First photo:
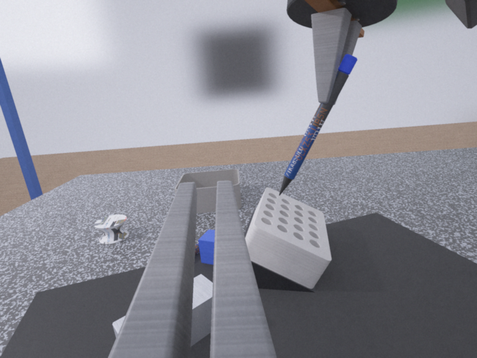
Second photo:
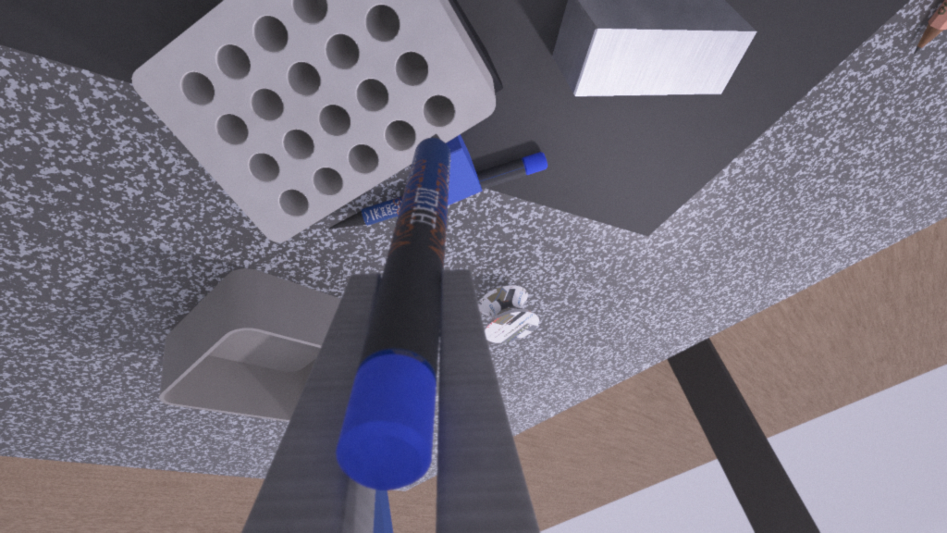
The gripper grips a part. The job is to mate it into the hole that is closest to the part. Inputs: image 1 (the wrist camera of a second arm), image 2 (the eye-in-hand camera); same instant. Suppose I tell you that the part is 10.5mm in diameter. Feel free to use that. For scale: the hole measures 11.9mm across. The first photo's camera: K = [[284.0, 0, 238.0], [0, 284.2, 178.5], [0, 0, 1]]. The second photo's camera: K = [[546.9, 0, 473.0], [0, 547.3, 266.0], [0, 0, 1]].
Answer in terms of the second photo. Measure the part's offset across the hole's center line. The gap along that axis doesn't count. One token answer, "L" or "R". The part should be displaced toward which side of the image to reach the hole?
L
